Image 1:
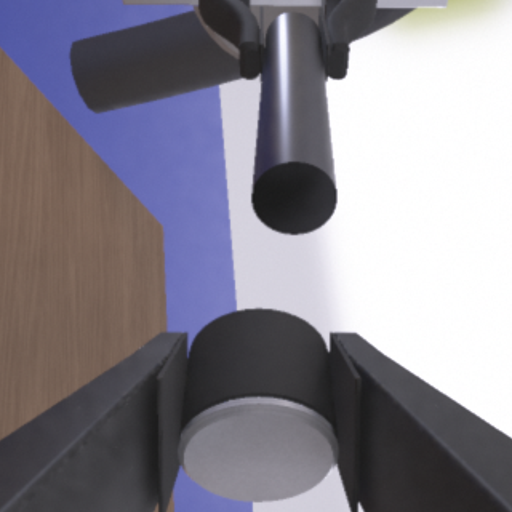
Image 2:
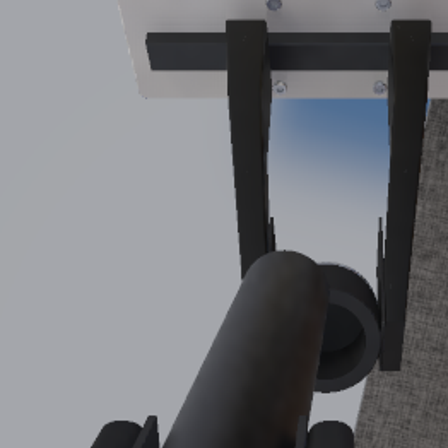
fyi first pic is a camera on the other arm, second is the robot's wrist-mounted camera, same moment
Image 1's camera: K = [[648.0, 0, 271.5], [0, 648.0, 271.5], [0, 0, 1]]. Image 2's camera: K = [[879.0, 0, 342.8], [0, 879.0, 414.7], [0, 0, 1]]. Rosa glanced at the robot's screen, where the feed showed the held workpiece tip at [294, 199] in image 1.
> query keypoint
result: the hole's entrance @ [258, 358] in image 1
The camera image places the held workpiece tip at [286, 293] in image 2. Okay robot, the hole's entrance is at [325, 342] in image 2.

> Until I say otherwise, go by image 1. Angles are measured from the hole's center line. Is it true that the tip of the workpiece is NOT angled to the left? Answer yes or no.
no

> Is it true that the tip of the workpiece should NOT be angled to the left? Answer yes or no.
yes

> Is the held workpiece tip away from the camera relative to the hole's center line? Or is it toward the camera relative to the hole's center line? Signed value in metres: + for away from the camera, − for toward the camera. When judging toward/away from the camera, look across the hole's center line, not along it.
-0.0206

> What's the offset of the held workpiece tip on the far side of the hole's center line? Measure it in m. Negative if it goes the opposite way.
-0.0206
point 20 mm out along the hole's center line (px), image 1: [258, 293]
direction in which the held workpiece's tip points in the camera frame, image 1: [-0.02, 0.63, -0.78]
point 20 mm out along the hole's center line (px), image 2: [323, 372]
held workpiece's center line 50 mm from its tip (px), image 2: [256, 387]
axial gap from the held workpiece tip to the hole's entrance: 0.0264 m
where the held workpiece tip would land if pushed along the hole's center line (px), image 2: [292, 259]
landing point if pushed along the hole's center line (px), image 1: [300, 279]
